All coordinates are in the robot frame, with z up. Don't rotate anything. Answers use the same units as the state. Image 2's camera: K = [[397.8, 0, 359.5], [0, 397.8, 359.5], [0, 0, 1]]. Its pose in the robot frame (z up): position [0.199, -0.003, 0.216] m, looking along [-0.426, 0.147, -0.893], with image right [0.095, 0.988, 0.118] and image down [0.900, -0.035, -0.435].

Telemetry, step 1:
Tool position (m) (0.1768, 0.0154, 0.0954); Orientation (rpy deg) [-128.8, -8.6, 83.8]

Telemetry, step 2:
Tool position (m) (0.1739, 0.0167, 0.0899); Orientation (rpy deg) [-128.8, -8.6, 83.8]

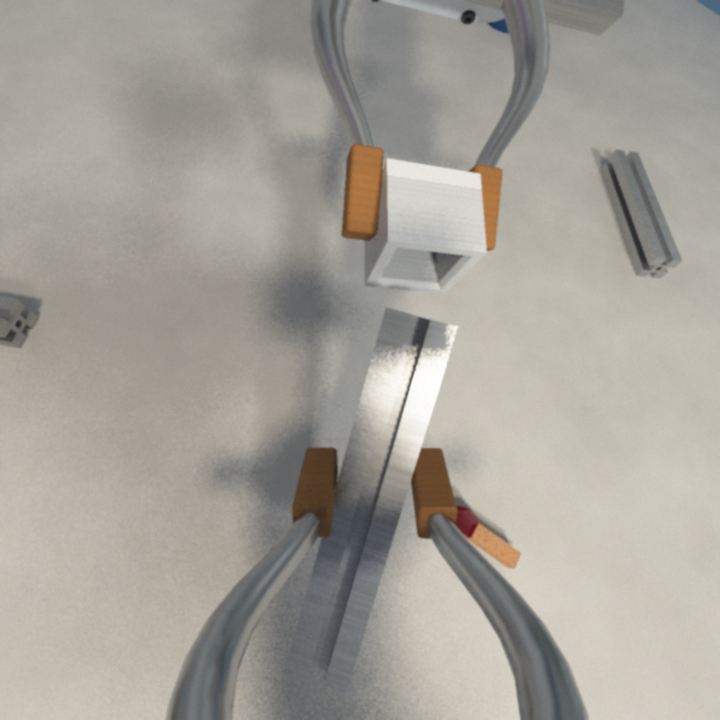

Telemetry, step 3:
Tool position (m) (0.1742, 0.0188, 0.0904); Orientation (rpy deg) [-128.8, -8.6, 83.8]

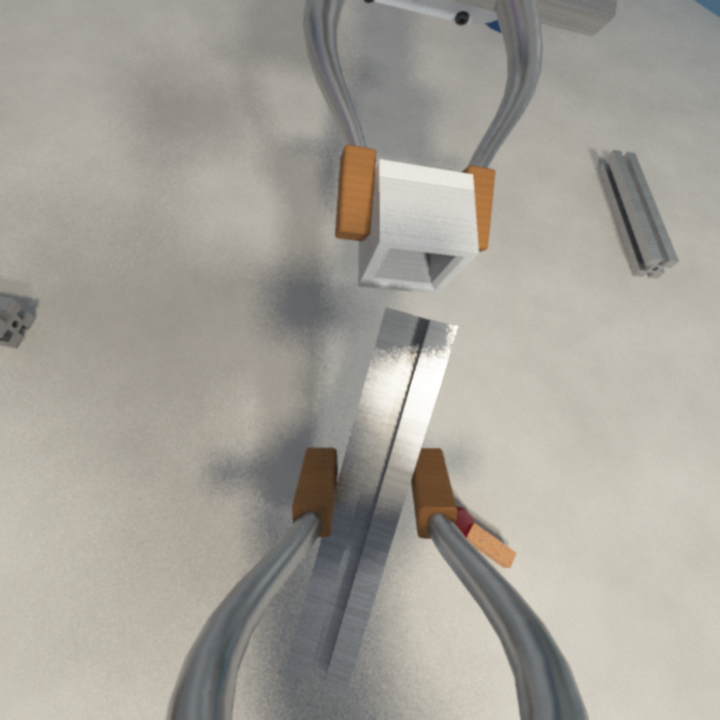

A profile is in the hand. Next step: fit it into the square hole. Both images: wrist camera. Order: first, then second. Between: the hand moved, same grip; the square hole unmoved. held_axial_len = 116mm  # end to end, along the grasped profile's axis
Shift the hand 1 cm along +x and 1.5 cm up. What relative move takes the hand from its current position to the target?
(0.0100, 0.0000, 0.0150)
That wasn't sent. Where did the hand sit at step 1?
(0.1768, 0.0154, 0.0954)
